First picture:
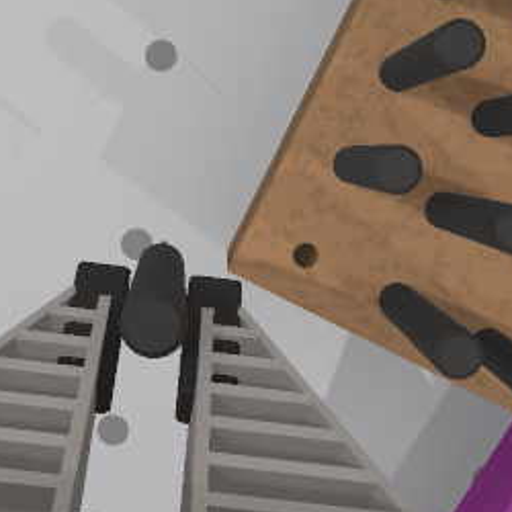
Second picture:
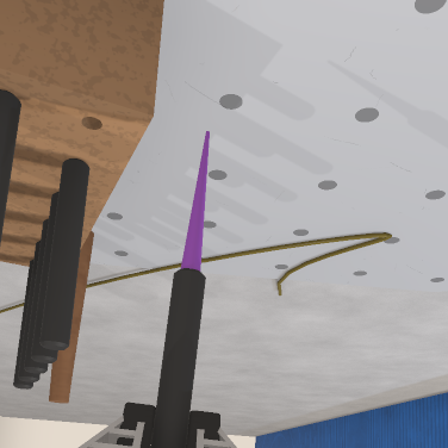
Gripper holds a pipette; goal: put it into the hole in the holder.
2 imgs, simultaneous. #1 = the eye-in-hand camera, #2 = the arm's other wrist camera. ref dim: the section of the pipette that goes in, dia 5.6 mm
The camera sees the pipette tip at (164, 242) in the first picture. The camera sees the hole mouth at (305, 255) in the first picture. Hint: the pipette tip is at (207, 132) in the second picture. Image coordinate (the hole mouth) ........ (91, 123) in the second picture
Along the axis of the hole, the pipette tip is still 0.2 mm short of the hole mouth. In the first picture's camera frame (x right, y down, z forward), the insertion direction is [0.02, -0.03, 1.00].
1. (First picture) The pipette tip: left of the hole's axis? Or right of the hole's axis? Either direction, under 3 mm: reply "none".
Left
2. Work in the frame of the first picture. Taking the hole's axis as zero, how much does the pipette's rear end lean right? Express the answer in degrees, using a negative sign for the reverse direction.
3
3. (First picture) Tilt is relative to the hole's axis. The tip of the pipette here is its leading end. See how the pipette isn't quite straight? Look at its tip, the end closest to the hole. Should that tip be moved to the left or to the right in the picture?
Right
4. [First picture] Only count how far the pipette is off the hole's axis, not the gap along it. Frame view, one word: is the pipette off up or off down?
up
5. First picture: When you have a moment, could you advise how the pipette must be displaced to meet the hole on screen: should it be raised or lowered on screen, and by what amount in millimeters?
Lowered, 3 mm
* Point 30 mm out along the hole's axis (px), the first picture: (317, 271)
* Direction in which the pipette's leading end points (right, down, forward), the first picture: [-0.03, -0.04, 1.00]
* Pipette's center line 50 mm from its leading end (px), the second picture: (187, 294)
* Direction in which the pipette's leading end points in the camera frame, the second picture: [0.11, -0.97, 0.22]
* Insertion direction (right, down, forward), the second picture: [0.06, -0.97, 0.22]
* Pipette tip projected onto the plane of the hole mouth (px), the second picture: (207, 131)
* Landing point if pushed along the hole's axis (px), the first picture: (164, 242)
